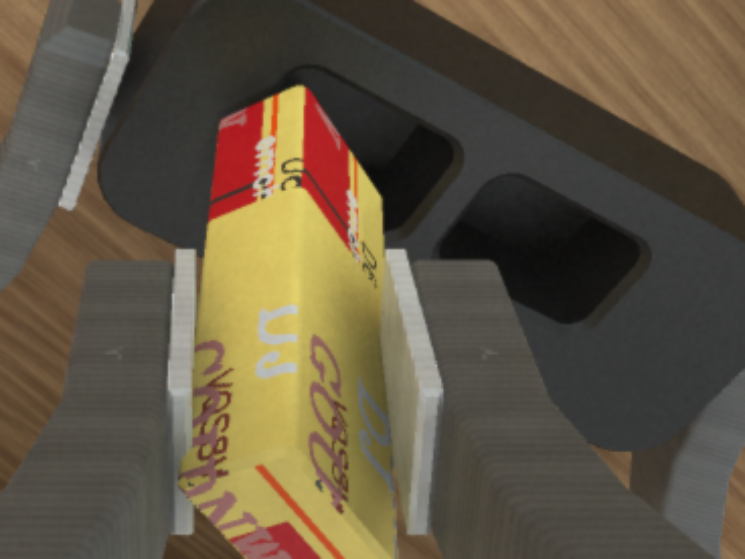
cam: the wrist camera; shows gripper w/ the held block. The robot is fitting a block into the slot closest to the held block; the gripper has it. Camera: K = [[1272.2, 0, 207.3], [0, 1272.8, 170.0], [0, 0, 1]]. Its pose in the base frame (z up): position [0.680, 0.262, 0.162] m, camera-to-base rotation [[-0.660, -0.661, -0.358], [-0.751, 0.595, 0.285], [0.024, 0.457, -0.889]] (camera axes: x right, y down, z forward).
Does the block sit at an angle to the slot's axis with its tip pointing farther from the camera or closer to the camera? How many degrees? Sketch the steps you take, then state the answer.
If it were straight, the block would be seen about 31° from end-on
It's seen about 38° from end-on
Its back end leans 38 - 31 = 7° farther from the camera, so its tip points closer to the camera
So: closer, 7°
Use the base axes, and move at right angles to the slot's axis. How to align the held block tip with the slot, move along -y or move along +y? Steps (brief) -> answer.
Move right ≈ 4.0 mm, along [-0.50, -0.86, 0.03]
Move farther from the camera ≈ 2.2 mm, along [-0.86, 0.50, -0.06]
y: 4.0 × -0.86 + 2.2 × 0.5 = -2.3 mm
So: -y
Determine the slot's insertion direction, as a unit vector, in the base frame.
[0.03, -0.05, -1.00]
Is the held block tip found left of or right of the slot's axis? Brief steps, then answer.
Tip at [301, 160], slot at [349, 157]
Gap along the axis ≈ 2.8 mm
Pushed straight in, it lands at [299, 143]
Its miss has a component of 46.3 px left
Scale that way ≈ 11.69 px/mm
Offset = 46.3 / 11.69 = 4.0 mm
So: left
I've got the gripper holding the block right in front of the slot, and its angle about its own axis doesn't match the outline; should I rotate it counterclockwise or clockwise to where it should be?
Rotate it 28° counterclockwise.
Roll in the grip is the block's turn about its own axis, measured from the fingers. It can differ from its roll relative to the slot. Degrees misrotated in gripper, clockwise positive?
-31°
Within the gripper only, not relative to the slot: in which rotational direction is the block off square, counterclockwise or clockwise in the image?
Counterclockwise
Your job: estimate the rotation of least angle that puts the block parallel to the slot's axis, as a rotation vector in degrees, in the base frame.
[9, 3, 0]
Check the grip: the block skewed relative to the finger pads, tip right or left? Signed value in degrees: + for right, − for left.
4
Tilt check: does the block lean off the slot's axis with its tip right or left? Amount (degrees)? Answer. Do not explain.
right, 6°
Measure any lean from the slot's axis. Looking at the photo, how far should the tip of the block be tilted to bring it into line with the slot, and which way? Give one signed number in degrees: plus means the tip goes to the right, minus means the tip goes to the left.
-6°
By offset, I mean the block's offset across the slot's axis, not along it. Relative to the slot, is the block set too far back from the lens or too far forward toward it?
Too far forward toward the lens, 2.2 mm.
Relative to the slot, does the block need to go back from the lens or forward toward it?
Back from the lens, 2.2 mm.
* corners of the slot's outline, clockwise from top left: [300, 63], [465, 152], [393, 244], [232, 162]
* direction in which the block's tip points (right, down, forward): [0.08, -0.63, 0.77]
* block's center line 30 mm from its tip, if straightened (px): [335, 397]
